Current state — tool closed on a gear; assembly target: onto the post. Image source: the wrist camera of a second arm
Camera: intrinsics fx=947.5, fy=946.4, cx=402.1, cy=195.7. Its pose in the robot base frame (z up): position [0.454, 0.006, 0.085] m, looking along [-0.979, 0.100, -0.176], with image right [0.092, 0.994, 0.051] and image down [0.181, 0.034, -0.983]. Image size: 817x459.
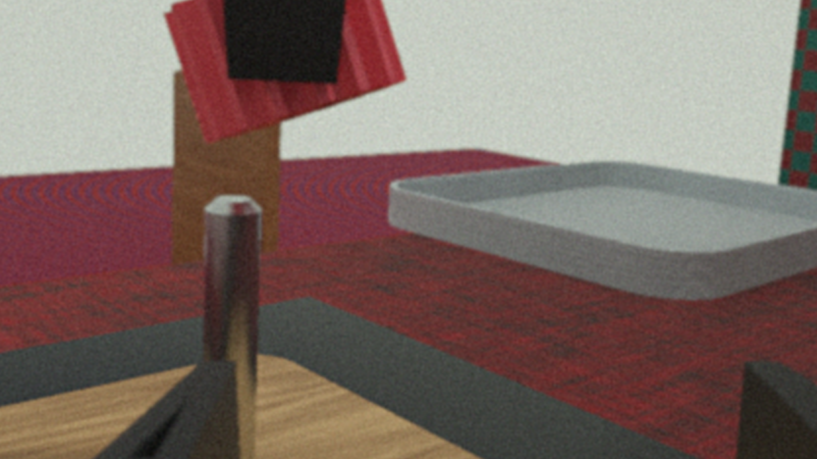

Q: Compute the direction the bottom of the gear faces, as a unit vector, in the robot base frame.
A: [0.12, 0.34, -0.93]
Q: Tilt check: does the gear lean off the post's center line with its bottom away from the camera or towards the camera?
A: towards
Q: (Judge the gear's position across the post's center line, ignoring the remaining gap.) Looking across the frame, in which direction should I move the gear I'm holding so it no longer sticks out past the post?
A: To the left.
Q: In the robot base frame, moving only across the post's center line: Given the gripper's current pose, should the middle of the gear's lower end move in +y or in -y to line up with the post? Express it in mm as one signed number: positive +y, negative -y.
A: -9.9
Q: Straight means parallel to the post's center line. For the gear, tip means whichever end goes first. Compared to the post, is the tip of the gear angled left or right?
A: Right.
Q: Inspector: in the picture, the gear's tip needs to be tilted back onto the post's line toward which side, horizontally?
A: Left
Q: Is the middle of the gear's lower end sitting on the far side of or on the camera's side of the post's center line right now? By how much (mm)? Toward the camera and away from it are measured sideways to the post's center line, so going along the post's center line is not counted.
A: far side, 3.1 mm
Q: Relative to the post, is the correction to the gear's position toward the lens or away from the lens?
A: Toward the lens
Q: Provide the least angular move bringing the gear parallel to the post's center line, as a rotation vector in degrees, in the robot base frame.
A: [-20, 7, 0]
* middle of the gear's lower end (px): (307, 111)
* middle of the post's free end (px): (233, 198)
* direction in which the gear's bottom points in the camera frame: [0.30, 0.95, 0.08]
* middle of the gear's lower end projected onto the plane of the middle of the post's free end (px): (305, 196)
